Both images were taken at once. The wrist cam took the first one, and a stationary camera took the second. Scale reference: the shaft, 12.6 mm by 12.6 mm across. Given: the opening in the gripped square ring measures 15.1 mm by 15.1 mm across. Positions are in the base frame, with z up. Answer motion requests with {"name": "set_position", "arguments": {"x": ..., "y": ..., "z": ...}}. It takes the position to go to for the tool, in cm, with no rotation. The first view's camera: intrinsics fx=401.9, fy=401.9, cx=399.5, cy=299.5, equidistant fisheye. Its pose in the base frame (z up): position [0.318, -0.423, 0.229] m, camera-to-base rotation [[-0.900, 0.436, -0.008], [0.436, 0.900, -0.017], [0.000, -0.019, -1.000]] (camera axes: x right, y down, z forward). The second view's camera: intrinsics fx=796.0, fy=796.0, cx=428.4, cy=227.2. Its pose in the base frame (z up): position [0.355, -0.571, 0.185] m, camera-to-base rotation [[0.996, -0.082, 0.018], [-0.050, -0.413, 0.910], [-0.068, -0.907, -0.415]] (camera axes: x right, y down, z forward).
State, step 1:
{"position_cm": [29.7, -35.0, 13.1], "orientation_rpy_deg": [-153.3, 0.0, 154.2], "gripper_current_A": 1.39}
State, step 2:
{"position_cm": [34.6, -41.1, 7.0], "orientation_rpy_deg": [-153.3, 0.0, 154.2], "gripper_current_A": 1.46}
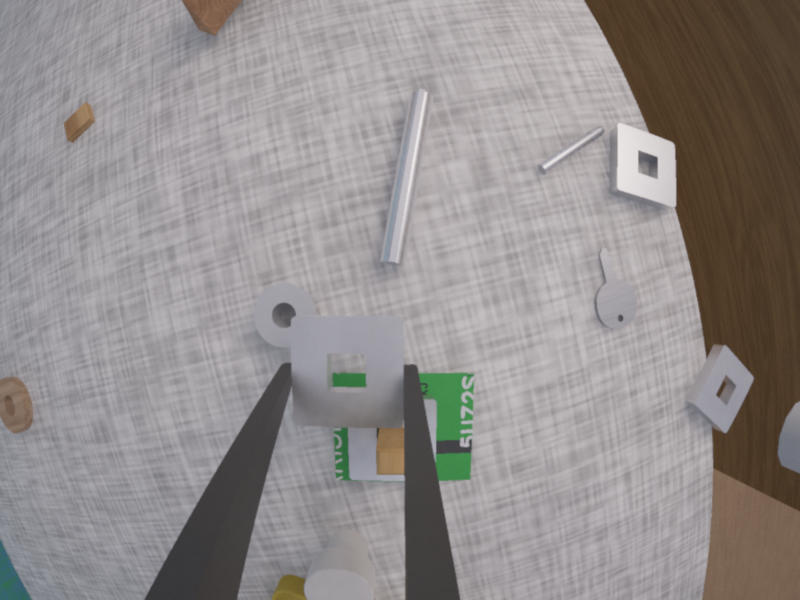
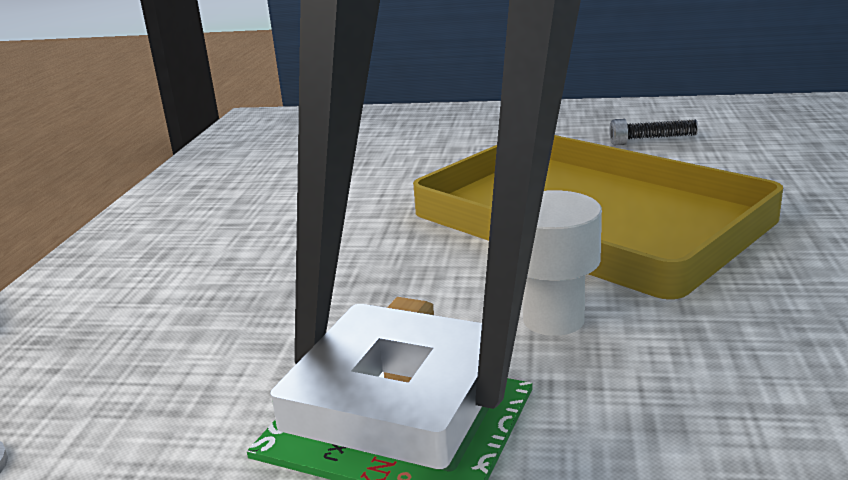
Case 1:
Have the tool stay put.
{"name": "set_position", "arguments": {"x": 34.6, "y": -41.1, "z": 7.0}}
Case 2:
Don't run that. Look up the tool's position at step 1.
[29.7, -35.0, 13.1]
